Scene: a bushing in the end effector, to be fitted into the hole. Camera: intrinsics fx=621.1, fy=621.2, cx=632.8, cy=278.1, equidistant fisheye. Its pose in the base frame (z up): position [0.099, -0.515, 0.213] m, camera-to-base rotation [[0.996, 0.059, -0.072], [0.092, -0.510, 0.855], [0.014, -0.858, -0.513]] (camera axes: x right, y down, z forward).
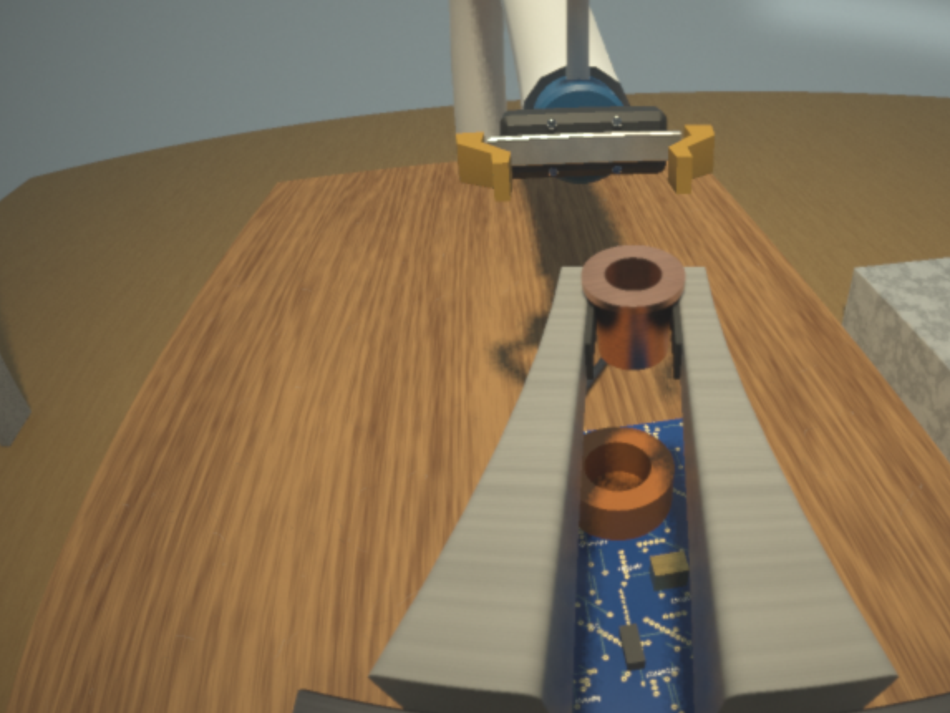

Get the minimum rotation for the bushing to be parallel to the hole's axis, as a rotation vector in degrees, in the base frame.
[-5, 0, 0]

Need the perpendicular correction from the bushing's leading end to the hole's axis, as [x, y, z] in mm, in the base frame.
[-3.7, -0.6, 0.0]
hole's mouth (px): (617, 465)
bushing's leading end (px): (633, 345)
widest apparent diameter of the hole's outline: 67 px
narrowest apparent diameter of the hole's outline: 49 px
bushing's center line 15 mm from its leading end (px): (633, 295)
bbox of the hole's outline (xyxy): [584, 442, 651, 491]
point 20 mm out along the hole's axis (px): (617, 414)
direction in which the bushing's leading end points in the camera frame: [0.00, 0.81, 0.59]
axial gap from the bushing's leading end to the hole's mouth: 42.2 mm
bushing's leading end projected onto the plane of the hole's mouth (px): (631, 465)
